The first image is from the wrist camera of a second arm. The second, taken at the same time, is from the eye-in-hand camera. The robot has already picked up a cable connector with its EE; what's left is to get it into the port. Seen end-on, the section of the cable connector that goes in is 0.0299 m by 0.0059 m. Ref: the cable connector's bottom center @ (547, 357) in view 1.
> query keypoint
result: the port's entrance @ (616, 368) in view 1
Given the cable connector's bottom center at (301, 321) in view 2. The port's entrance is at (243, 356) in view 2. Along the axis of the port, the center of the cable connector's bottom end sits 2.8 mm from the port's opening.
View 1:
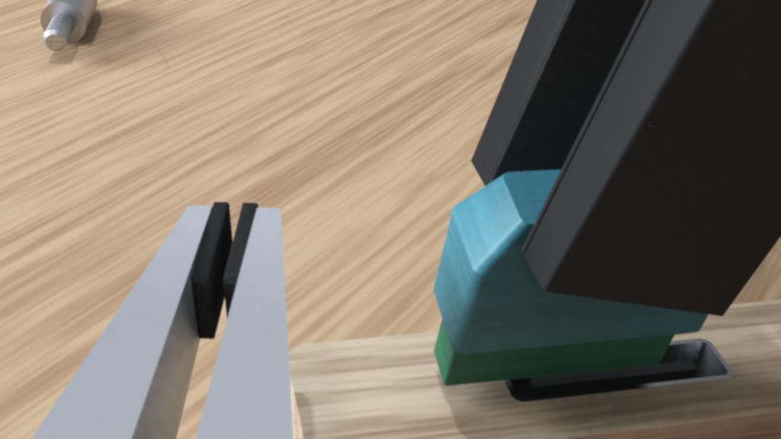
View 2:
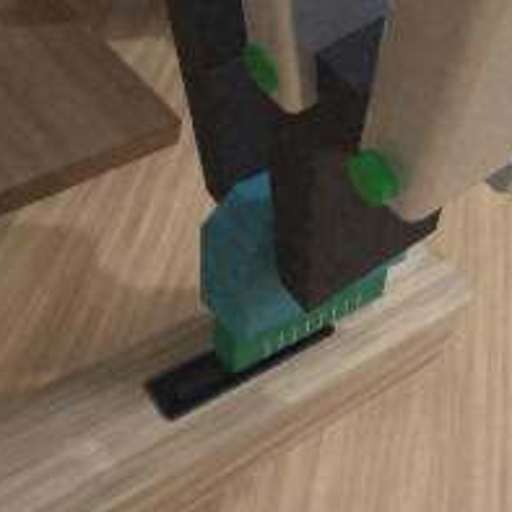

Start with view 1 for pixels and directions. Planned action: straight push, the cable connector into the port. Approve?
No. Tilt the cable connector's back end 5.3 degrees left and 8.3 degrees farther from the camera, pivoting on its bottom. Move the cable connector 9 mm right and 5 mm farther from the camera. Then slide it straight in.
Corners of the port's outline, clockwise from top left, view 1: (501, 362), (705, 341), (729, 374), (518, 398)
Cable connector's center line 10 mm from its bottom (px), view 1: (567, 308)
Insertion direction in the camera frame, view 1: [-0.09, 0.82, 0.57]
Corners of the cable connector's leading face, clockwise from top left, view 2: (211, 349), (361, 275), (383, 296), (233, 374)
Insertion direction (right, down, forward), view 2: [-0.20, 0.67, 0.71]
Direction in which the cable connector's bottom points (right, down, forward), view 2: [-0.10, 0.78, 0.62]
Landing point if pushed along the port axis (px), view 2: (298, 331)
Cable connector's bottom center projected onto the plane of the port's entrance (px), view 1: (543, 373)
